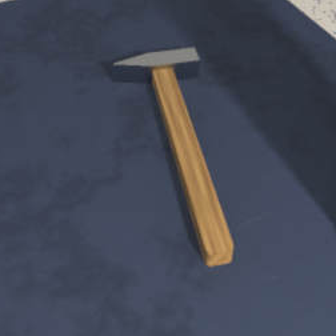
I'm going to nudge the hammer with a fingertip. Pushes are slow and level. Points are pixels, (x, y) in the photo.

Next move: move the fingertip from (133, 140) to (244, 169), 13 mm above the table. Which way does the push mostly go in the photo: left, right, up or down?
right

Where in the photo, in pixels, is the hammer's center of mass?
(166, 76)

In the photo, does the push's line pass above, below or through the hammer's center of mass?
Below it

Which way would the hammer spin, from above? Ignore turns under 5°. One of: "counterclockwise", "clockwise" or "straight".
counterclockwise
